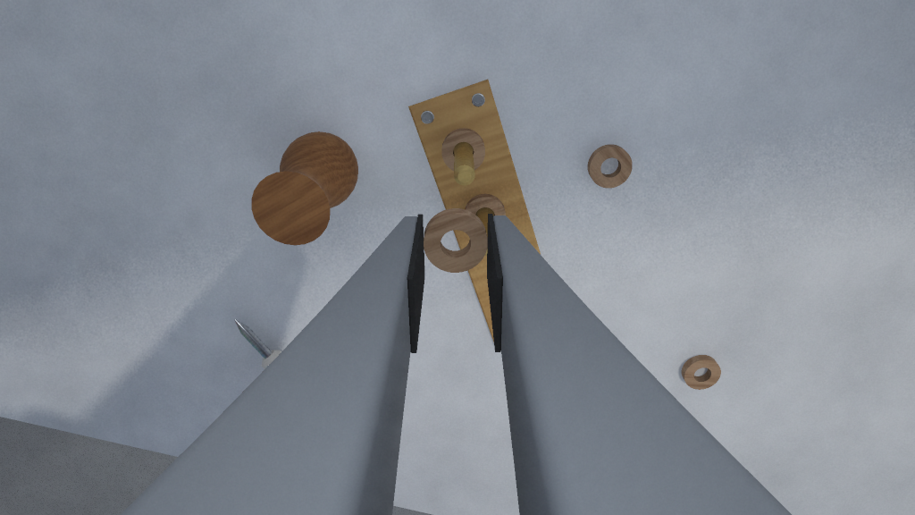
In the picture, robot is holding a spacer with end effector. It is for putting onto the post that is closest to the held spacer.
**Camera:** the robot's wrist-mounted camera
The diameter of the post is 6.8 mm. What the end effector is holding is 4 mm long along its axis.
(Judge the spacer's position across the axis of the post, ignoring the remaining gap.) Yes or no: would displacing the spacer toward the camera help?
Yes
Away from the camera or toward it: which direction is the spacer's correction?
Toward the camera.
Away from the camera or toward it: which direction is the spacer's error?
Away from the camera.
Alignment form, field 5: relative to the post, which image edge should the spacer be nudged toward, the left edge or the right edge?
Right edge
